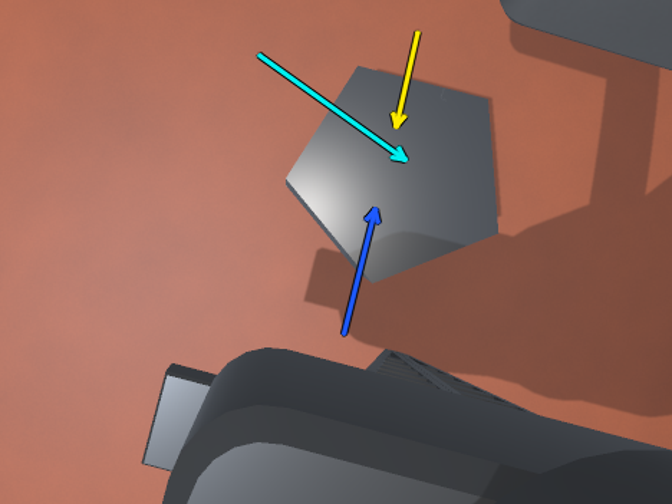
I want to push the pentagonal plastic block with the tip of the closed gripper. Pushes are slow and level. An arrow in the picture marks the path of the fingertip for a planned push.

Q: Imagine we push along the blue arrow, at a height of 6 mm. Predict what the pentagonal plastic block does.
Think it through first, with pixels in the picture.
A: The push goes from (344, 333) to (375, 209).
In the picture, it goes mostly up.
The center of mass is at (390, 175). Projected to the push's height, it's at (384, 178).
The push's line passes through the center of mass.
Pushing up, through the center of mass, slides it with almost no turn.
Answer: It slides along with almost no turn.
